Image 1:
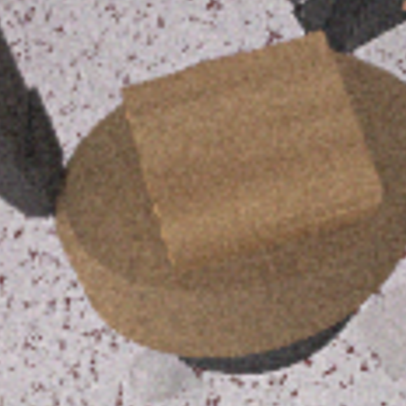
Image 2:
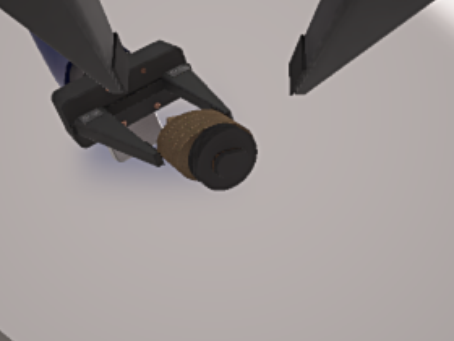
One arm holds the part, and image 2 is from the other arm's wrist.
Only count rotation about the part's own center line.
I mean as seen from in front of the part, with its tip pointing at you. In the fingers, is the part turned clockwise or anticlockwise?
clockwise
